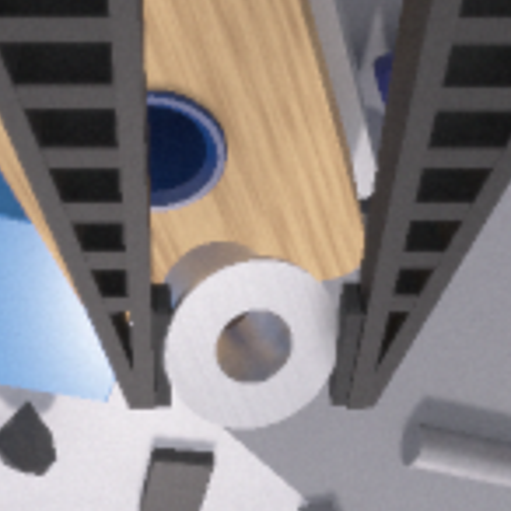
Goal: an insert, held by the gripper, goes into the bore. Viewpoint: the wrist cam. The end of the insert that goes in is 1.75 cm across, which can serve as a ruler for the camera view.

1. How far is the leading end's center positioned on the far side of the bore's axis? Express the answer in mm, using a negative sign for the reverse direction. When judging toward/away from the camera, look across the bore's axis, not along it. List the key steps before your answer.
Leading end at x=217, y=298, bore at x=152, y=157
Gap along the axis ≈ 35.5 mm
Pushed straight in, it lands at x=212, y=144
Its miss has a component of 12.5 px towards the camera
Scale that way ≈ 4.7 px/mm
Offset = 12.5 / 4.7 = 2.7 mm
Answer: -2.7

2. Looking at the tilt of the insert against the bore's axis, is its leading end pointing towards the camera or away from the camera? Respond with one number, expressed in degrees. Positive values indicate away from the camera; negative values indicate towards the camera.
26
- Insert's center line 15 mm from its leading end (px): x=247, y=337
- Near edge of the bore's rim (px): x=151, y=112
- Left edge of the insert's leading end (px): x=159, y=303
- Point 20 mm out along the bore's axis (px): x=150, y=238
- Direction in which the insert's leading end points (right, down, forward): [-0.25, -0.37, 0.90]
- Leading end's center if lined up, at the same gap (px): x=148, y=311
